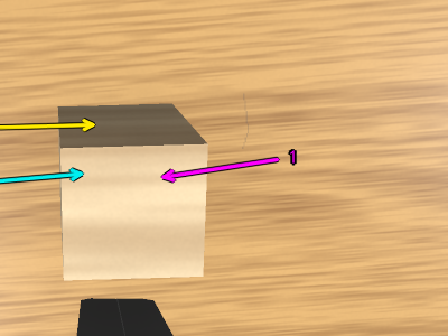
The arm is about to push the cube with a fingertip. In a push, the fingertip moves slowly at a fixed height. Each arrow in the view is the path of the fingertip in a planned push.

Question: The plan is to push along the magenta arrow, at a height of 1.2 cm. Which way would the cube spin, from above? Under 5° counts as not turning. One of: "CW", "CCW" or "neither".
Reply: neither
